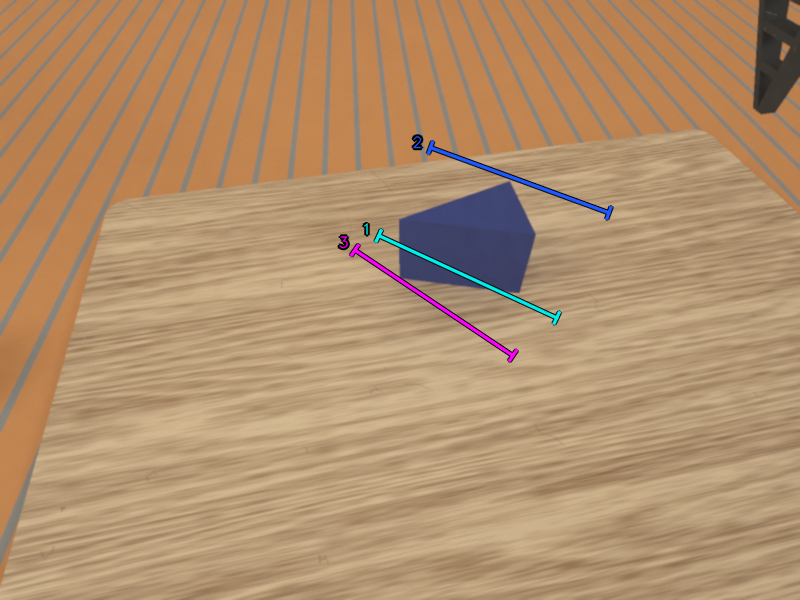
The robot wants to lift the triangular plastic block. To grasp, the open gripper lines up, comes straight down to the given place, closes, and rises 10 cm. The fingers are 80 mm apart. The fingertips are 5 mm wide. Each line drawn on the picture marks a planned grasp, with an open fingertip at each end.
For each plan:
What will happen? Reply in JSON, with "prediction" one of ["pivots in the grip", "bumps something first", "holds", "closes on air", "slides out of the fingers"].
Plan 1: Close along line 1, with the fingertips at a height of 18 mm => {"prediction": "holds"}
